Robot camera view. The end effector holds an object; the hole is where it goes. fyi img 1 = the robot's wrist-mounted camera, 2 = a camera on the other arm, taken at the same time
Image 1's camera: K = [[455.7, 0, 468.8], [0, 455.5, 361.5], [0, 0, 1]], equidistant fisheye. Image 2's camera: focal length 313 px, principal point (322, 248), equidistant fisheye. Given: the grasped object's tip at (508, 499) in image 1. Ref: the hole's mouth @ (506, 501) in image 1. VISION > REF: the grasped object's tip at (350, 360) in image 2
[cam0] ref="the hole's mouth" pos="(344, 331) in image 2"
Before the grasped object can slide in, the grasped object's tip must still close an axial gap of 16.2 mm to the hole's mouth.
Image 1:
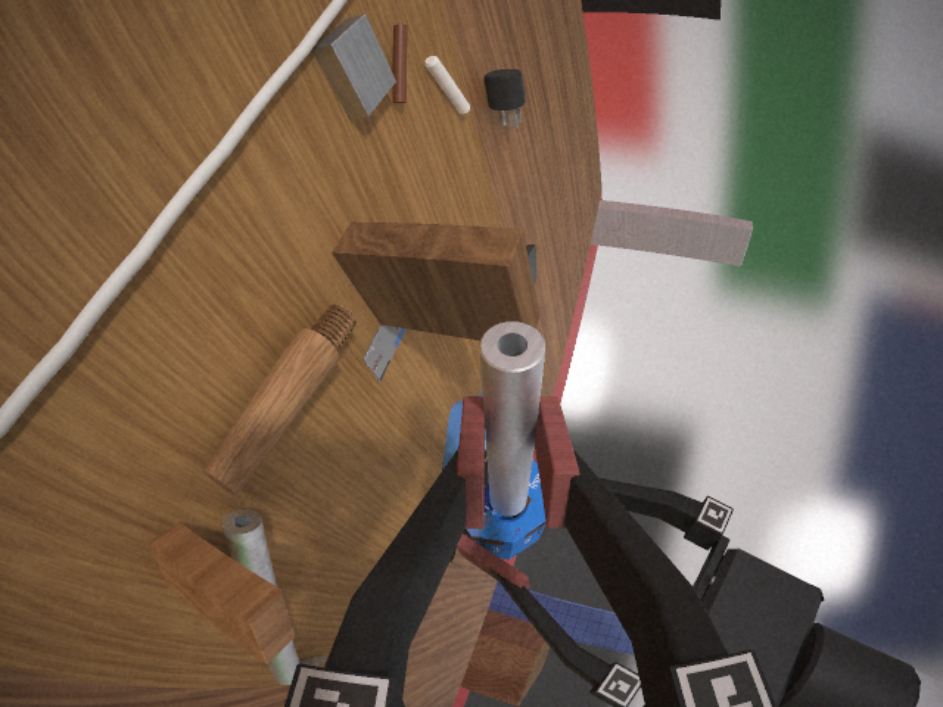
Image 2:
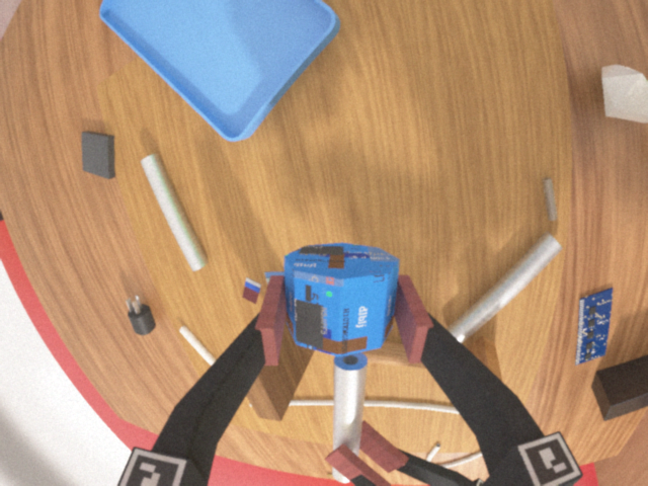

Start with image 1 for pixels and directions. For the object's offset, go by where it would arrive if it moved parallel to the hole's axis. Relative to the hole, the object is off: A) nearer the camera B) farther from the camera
A

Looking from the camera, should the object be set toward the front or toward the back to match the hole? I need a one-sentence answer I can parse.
It should be set toward the back.

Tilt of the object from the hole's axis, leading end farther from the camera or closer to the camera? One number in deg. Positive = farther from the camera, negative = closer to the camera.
0

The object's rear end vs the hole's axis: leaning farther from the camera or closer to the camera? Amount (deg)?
0°

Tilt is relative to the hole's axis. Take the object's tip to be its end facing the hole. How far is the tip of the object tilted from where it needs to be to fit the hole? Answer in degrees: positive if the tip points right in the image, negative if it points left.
+2°

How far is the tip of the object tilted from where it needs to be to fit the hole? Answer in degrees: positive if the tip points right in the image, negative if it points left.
+2°
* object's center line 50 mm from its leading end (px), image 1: (509, 452)
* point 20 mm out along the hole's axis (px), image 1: (508, 487)
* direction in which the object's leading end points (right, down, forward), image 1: [0.06, 0.62, 0.78]
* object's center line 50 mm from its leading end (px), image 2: (347, 422)
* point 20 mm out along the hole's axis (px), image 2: (342, 362)
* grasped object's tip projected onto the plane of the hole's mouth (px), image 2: (352, 334)
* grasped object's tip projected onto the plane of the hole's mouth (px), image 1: (506, 510)
